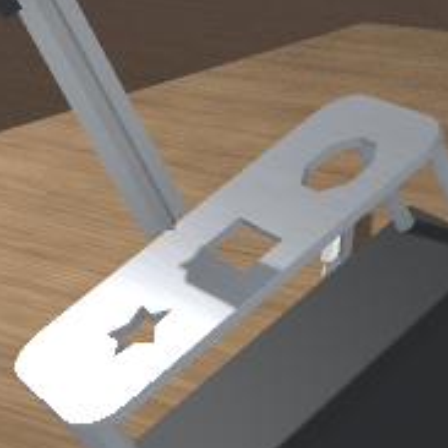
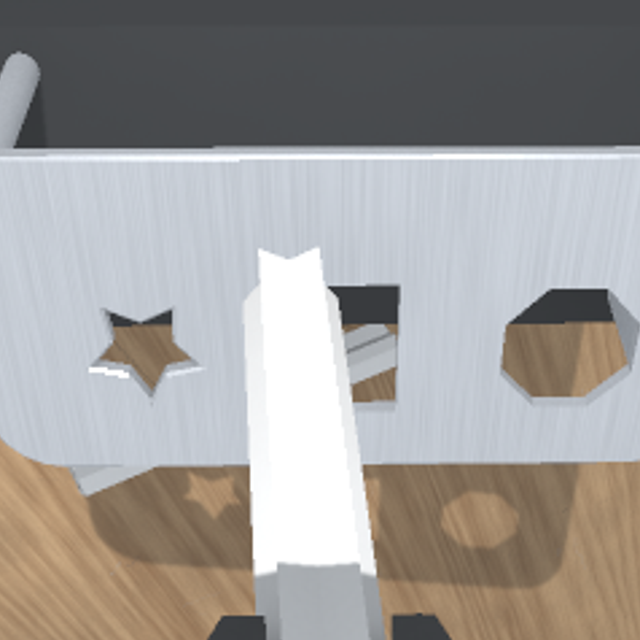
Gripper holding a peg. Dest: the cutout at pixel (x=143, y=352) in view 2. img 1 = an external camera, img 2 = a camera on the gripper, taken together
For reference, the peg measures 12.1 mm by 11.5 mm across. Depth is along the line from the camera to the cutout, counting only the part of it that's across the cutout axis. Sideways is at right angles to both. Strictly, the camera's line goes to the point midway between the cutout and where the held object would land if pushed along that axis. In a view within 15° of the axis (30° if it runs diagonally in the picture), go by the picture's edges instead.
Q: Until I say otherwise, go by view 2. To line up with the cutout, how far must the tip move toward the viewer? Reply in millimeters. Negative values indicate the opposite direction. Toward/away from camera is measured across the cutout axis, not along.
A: -18.4
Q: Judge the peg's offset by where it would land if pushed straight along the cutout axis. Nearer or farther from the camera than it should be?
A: nearer
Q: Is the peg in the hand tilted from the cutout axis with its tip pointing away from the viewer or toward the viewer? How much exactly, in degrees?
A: Away, 1 deg
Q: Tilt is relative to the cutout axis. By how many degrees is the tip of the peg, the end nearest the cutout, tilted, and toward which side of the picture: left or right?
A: 3° to the left
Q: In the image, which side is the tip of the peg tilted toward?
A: Left
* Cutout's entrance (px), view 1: (137, 329)
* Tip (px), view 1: (163, 223)
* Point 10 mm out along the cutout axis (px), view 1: (114, 296)
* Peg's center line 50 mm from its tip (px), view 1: (62, 39)
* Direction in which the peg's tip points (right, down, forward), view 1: [0.35, 0.82, 0.45]
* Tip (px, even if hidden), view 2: (289, 284)
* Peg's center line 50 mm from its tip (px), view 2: (314, 547)
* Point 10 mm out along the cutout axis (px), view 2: (136, 394)
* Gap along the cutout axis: 8.4 mm
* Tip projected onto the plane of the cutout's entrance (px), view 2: (290, 250)
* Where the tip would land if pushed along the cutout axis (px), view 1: (181, 250)
